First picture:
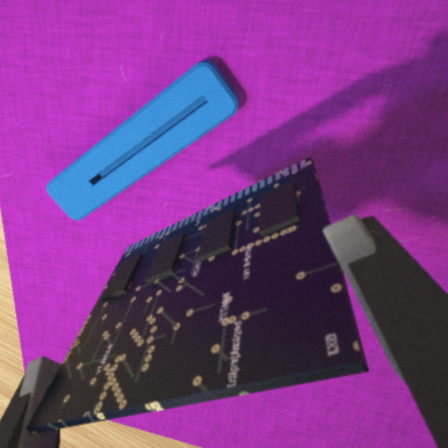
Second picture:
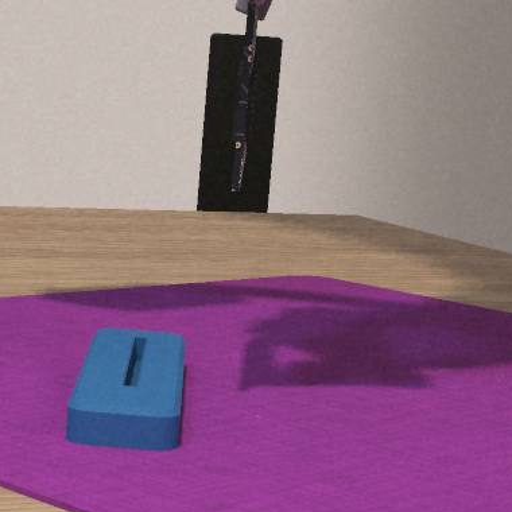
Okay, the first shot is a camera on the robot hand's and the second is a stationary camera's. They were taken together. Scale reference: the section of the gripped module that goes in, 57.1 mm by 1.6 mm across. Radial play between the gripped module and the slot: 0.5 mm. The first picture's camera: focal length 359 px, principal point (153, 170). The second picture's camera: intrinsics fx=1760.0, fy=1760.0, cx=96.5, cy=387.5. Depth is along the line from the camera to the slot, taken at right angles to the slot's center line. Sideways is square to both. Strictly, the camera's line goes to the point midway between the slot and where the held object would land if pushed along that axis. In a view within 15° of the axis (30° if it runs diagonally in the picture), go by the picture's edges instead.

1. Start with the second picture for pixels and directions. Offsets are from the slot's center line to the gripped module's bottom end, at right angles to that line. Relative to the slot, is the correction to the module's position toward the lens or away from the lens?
Toward the lens
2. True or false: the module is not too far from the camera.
False
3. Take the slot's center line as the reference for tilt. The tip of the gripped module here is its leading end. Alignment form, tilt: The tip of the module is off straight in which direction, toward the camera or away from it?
The tip is off straight by 4° away from the camera.
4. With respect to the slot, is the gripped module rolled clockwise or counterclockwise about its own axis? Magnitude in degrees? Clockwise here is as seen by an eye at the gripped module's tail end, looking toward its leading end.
clockwise, 2 degrees
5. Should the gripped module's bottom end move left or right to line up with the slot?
left
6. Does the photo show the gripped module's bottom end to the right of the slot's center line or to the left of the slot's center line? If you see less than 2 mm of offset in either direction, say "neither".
right
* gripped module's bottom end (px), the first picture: (207, 209)
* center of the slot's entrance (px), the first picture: (143, 144)
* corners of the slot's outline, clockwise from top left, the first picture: (89, 180), (203, 95), (208, 101), (93, 185)
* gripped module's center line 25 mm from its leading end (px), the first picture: (188, 274)
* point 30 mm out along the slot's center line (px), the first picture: (117, 178)
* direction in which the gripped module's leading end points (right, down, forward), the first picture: [0.28, -0.43, 0.86]
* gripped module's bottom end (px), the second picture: (239, 172)
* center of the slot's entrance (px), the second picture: (135, 358)
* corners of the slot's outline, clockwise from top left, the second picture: (135, 335), (146, 336), (136, 386), (123, 385)
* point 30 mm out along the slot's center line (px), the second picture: (146, 220)
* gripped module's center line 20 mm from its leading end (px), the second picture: (247, 81)
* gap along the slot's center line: 39.9 mm
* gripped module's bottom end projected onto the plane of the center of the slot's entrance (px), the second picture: (224, 348)
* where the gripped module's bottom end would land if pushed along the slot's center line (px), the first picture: (218, 155)
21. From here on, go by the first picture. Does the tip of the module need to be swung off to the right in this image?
No.
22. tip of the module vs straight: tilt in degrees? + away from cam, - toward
-3°
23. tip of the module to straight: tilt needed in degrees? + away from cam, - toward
+3°
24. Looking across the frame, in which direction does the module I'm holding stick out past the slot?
To the right.
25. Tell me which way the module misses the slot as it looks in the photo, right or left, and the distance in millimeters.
Right, 26.5 millimeters
